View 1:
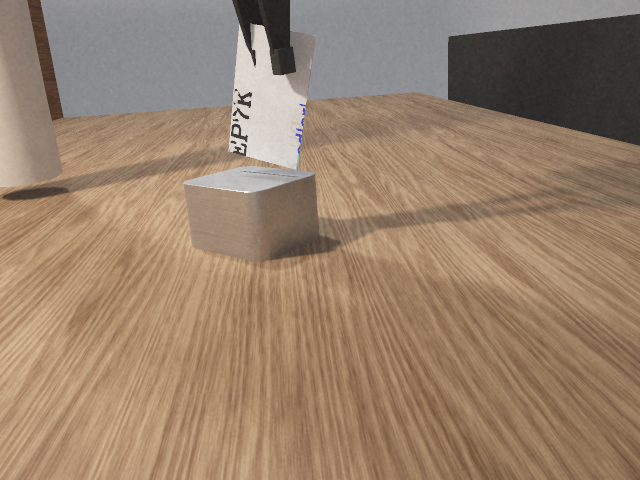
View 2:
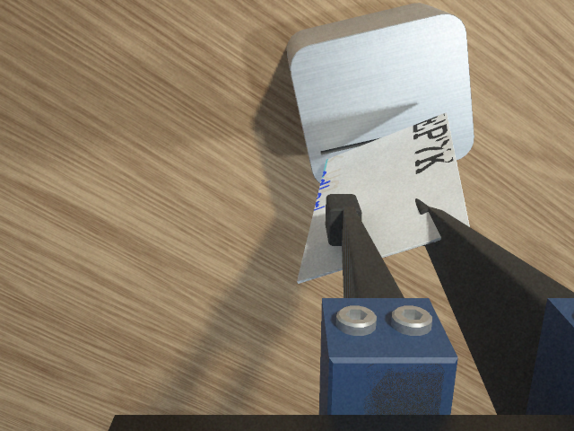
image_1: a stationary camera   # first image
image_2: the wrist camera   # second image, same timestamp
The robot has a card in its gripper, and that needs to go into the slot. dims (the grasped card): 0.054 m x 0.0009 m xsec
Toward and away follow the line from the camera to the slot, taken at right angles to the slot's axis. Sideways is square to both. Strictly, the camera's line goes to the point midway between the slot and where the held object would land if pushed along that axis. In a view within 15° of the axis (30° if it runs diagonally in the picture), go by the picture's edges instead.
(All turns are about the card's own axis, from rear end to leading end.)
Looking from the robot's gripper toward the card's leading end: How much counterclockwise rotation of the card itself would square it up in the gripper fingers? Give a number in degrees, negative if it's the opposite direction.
-27.8
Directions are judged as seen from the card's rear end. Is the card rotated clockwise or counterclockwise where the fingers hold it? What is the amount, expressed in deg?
Counterclockwise, 27.8 deg
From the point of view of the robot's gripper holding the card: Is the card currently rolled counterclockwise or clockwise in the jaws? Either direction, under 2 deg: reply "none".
Counterclockwise
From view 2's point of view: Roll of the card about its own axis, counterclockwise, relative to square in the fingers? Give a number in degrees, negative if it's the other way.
27.8
